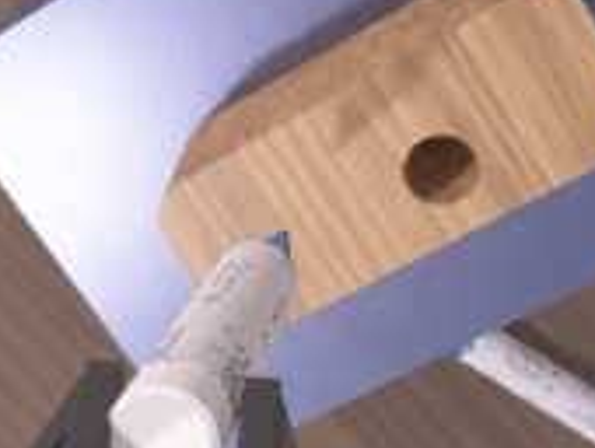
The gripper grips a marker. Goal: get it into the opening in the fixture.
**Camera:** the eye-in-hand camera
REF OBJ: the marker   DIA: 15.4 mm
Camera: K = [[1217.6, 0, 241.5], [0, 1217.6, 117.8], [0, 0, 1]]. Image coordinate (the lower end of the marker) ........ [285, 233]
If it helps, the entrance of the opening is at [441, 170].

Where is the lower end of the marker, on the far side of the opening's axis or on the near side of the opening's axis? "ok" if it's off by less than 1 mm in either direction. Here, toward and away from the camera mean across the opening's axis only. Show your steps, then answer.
Leading end at [285, 233], opening at [441, 170]
Gap along the axis ≈ 23.0 mm
Pushed straight in, it lands at [293, 190]
Its miss has a component of 26.4 px to the far side
Scale that way ≈ 4.21 px/mm
Offset = 26.4 / 4.21 = 6.3 mm
Final answer: far side
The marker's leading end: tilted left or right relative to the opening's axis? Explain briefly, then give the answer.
Leading end at [285, 233]
50 mm back along its center line: [234, 319]
If it were straight, that would be at [262, 360]
The difference has a component of 28.6 px left
At about 6.01 px/mm, that's 28.6 / 6.01 = 4.8 mm
Its back end leans asin(4.8 / 50) = 6° that way, so its leading end points right
Final answer: right
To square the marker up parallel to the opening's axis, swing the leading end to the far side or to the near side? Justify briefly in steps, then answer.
Leading end at [285, 233]
50 mm back along its center line: [234, 319]
If it were straight, that would be at [262, 360]
The difference has a component of 36.8 px to the near side
At about 5.32 px/mm, that's 36.8 / 5.32 = 6.9 mm
Its back end leans asin(6.9 / 50) = 8° that way, so its leading end points to the far side
Final answer: near side
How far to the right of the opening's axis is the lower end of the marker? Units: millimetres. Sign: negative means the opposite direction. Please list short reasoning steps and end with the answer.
Leading end at [285, 233], opening at [441, 170]
Gap along the axis ≈ 23.0 mm
Pushed straight in, it lands at [293, 190]
Its miss has a component of 147.0 px left
Scale that way ≈ 4.56 px/mm
Offset = 147.0 / 4.56 = 32.2 mm
Final answer: -32.2
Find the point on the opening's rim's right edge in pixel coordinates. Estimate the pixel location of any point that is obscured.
[479, 172]
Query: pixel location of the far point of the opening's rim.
[438, 205]
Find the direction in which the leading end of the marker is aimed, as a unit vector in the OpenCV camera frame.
[0.20, -0.19, 0.96]
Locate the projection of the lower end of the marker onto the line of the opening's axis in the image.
[446, 213]
